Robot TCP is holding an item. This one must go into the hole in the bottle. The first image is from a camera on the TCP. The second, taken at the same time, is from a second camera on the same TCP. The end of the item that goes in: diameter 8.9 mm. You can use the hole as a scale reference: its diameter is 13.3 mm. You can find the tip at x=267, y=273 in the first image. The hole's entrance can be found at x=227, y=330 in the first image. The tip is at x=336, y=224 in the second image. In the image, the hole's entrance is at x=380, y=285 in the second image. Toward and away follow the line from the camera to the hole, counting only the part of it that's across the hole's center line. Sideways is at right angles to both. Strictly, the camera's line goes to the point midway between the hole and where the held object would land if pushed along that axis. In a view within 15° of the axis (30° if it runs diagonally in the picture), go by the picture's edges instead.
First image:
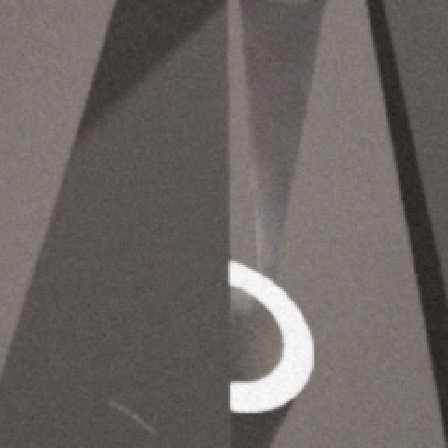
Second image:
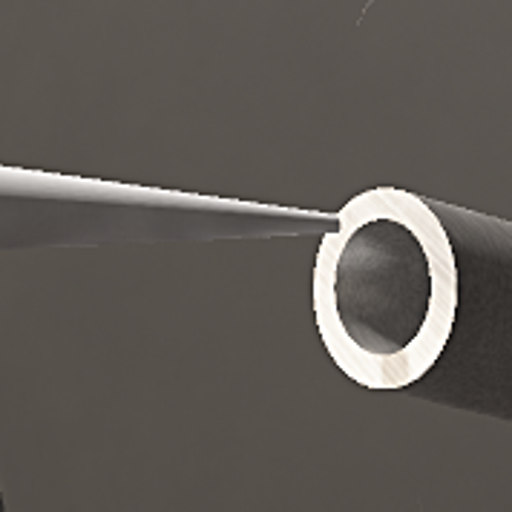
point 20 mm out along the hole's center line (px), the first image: x=290, y=198
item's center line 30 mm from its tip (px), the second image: x=45, y=209
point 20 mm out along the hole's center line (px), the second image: x=211, y=240
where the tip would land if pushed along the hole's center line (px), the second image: x=381, y=236
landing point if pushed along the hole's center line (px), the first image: x=251, y=307

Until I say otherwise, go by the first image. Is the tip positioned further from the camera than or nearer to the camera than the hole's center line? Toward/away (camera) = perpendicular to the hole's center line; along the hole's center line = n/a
further

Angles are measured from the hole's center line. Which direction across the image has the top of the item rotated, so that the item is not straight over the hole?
Left

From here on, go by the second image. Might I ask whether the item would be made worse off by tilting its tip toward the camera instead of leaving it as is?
Yes

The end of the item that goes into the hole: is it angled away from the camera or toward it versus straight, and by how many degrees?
Toward the camera, 12.0°
